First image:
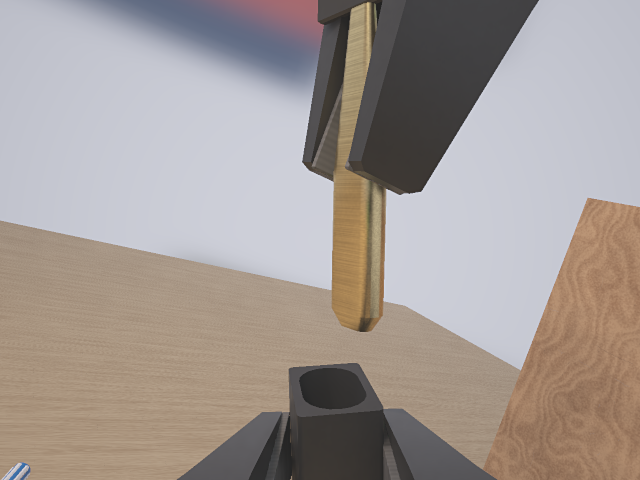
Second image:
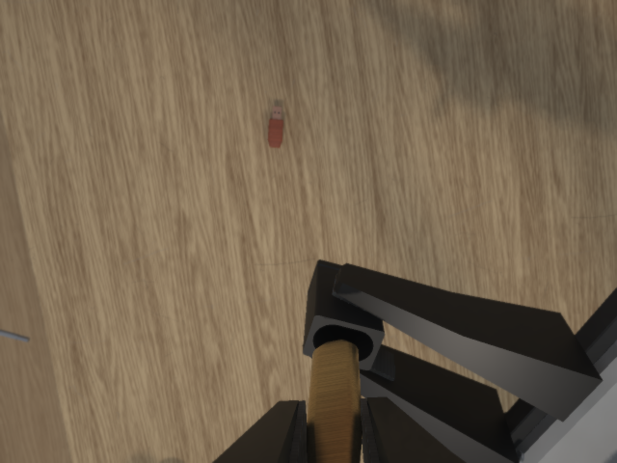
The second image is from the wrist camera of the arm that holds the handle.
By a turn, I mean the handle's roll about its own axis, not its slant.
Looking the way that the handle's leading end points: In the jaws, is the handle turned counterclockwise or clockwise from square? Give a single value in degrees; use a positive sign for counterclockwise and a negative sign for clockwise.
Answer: 10.9
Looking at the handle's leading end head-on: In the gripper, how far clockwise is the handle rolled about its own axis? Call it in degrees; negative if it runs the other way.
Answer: 10.9
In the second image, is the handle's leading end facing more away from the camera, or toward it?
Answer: Away
